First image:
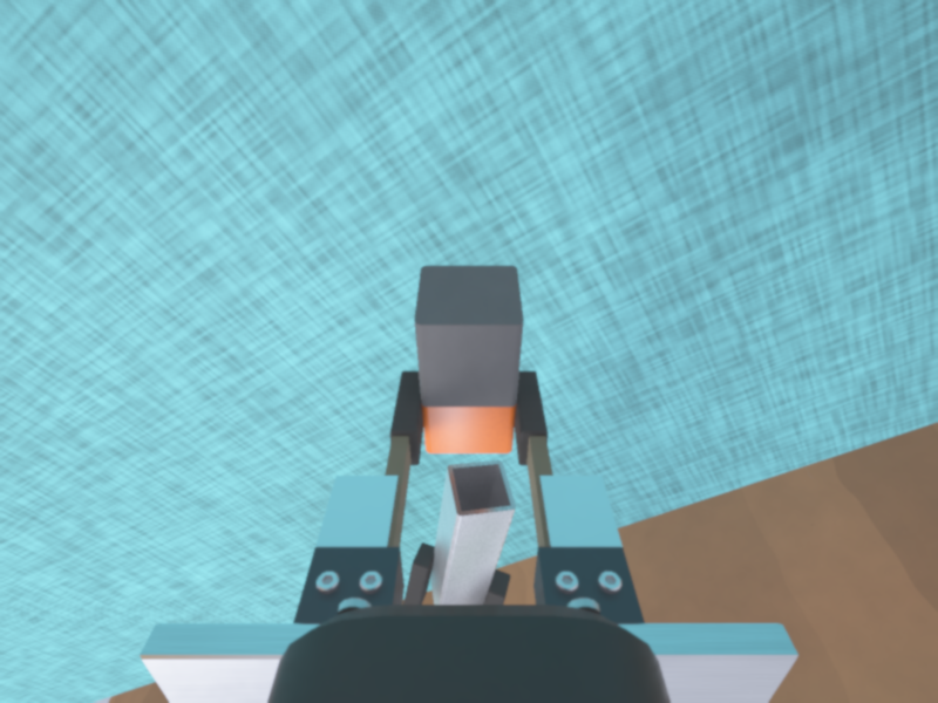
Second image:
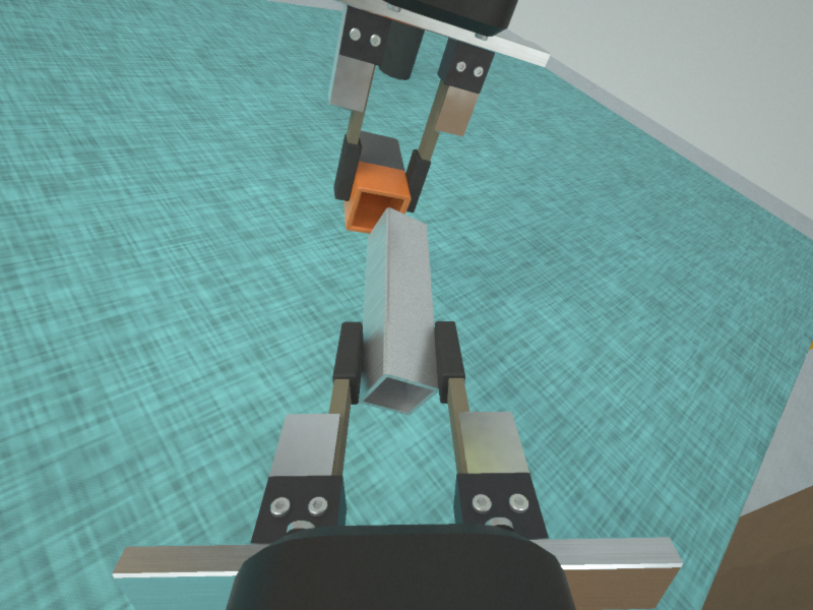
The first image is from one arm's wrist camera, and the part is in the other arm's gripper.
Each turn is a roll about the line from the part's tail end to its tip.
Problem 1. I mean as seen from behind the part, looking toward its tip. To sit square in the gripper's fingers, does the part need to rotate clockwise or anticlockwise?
anticlockwise

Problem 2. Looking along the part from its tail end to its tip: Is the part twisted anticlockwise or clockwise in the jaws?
clockwise
